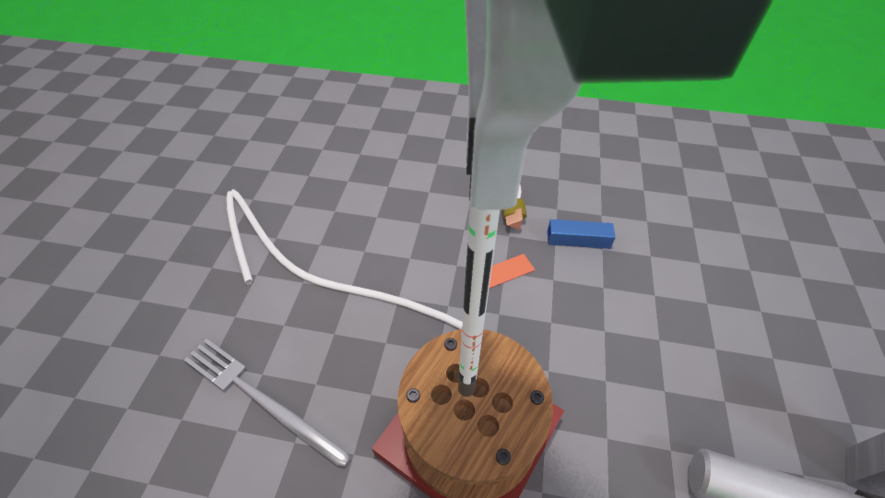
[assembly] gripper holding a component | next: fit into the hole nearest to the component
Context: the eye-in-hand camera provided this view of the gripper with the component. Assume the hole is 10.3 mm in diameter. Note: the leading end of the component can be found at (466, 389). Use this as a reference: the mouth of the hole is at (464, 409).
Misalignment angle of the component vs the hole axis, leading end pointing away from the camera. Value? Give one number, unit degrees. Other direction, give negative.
0
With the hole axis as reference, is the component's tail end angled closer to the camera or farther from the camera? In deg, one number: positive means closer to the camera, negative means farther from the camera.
0
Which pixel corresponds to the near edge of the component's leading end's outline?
(465, 395)
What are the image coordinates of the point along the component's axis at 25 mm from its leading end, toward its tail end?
(468, 365)
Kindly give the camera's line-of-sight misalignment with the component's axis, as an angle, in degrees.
22
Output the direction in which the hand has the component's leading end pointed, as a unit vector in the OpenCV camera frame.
[0.00, 0.62, 0.79]
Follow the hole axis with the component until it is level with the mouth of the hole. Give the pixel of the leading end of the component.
(464, 409)
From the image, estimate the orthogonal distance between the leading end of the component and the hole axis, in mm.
0.0
